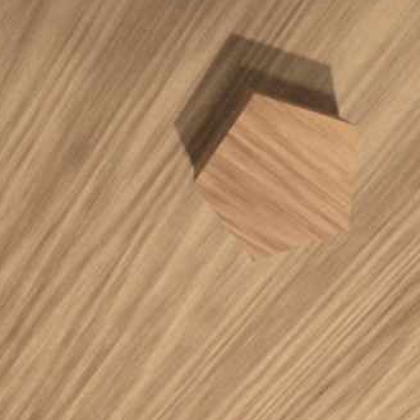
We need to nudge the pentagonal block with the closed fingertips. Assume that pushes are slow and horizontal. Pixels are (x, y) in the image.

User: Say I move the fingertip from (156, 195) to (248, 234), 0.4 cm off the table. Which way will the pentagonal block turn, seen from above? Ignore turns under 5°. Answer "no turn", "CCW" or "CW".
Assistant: CCW
